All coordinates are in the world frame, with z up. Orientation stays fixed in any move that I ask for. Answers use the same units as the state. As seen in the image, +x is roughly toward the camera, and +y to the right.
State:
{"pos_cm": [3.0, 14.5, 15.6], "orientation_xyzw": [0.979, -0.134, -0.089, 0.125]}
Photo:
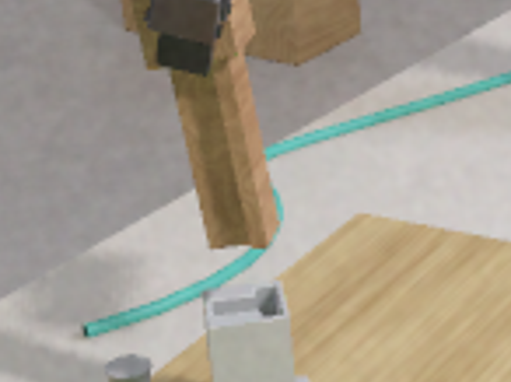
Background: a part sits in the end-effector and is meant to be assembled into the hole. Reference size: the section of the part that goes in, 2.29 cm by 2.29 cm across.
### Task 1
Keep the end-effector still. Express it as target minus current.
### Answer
[0.0, 0.0, 0.0]
